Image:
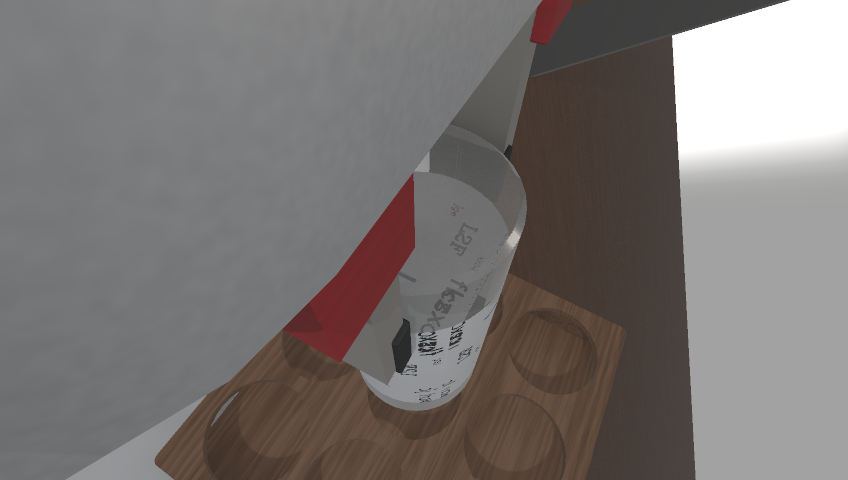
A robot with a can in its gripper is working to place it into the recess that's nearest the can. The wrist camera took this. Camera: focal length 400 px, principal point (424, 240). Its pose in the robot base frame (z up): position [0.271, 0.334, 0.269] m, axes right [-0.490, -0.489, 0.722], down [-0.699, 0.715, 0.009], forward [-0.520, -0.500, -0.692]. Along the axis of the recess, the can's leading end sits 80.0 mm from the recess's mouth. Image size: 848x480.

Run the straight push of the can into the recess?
Yes. It's lined up and straight, so slide it straight in.
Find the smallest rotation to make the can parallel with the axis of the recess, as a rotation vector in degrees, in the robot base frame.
[0, -2, 0]
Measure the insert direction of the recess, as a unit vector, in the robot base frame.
[-0.80, 0.00, -0.59]
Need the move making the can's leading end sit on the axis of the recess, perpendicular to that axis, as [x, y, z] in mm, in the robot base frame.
[0.2, -0.7, -0.3]
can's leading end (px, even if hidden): (416, 348)
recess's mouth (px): (414, 387)
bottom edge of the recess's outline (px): (413, 439)
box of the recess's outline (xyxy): [367, 341, 461, 439]
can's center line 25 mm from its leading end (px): (416, 329)
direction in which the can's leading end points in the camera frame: [-0.01, 0.57, 0.82]
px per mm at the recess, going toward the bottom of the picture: 1.5
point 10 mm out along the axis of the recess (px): (414, 383)
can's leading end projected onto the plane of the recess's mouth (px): (414, 388)
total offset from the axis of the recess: 0.7 mm
